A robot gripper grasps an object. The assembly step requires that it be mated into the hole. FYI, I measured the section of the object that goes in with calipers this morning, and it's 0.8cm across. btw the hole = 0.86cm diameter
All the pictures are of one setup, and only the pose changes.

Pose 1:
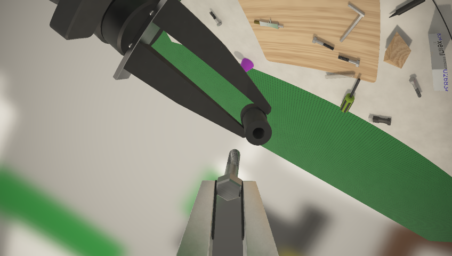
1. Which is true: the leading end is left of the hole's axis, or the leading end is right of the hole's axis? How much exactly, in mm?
19 mm left
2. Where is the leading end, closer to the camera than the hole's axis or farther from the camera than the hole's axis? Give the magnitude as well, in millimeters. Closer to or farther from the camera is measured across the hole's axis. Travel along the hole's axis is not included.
11 mm farther
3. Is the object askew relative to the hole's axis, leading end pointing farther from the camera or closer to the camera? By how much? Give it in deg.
5 degrees farther
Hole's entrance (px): [258, 133]
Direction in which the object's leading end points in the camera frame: [0.11, -0.30, 0.95]

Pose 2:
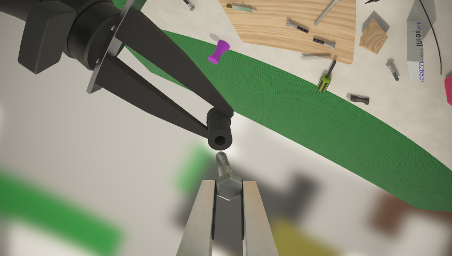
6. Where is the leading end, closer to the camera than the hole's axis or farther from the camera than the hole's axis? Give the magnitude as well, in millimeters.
4 mm farther
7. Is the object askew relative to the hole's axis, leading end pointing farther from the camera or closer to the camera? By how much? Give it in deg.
15 degrees farther
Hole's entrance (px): [220, 140]
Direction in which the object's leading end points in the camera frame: [-0.12, -0.25, 0.96]

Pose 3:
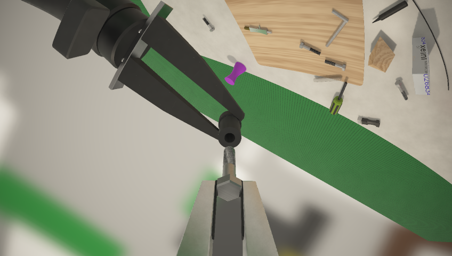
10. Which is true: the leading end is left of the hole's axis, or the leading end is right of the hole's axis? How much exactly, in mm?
0 mm
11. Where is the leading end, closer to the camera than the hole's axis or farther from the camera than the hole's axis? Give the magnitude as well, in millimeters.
0 mm
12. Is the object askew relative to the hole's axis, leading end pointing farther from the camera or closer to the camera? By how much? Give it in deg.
0 degrees
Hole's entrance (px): [229, 137]
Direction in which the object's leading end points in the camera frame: [0.02, -0.37, 0.93]

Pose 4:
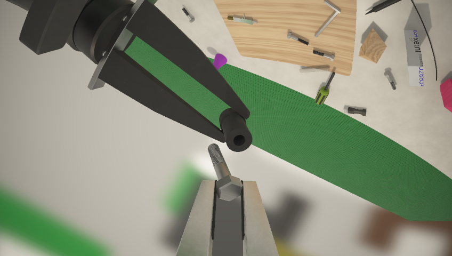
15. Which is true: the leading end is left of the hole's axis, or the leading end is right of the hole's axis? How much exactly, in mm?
19 mm left
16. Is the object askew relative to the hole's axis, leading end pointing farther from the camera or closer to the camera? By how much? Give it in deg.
4 degrees closer
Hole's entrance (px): [239, 140]
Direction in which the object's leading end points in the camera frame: [-0.26, -0.43, 0.86]

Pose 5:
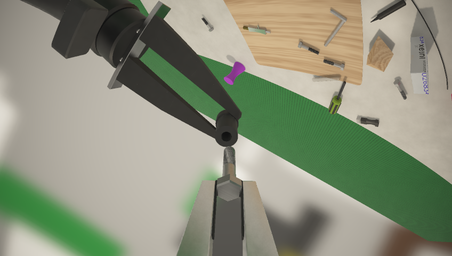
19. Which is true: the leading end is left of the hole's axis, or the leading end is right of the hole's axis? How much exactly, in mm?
3 mm right
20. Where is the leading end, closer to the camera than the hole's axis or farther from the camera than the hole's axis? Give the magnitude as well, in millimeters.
0 mm
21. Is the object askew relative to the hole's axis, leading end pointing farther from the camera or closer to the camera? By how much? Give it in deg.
0 degrees
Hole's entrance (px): [226, 136]
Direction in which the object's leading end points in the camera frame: [0.02, -0.37, 0.93]

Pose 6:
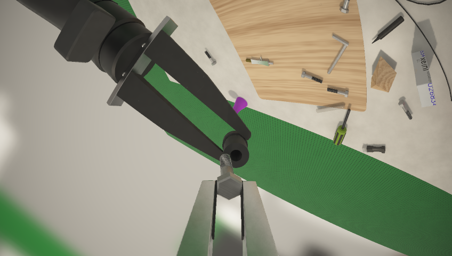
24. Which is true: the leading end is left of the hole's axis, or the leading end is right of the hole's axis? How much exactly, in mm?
8 mm left
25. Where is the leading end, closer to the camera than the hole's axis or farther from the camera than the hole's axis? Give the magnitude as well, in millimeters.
2 mm farther
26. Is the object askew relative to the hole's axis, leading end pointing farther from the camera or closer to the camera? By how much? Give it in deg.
3 degrees closer
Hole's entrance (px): [236, 155]
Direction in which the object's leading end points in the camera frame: [-0.05, -0.20, 0.98]

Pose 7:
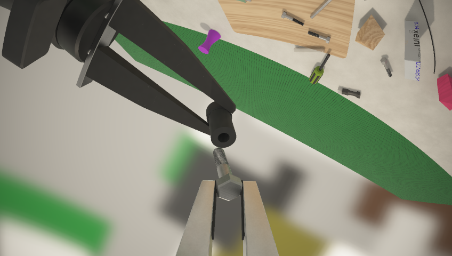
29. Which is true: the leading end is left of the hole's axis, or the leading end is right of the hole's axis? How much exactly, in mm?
5 mm left
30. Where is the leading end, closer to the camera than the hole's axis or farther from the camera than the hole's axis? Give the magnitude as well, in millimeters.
4 mm farther
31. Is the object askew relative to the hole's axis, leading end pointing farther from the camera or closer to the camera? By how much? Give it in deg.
12 degrees farther
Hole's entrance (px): [223, 137]
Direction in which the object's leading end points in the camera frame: [-0.16, -0.35, 0.92]

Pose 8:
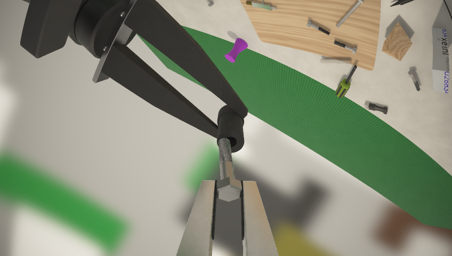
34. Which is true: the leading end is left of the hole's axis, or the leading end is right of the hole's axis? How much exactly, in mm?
4 mm left
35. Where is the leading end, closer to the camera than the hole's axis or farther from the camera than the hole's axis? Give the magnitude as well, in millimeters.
0 mm
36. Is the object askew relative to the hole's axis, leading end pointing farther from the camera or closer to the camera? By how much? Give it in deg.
4 degrees closer
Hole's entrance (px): [230, 142]
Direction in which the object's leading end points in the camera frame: [-0.07, -0.55, 0.83]
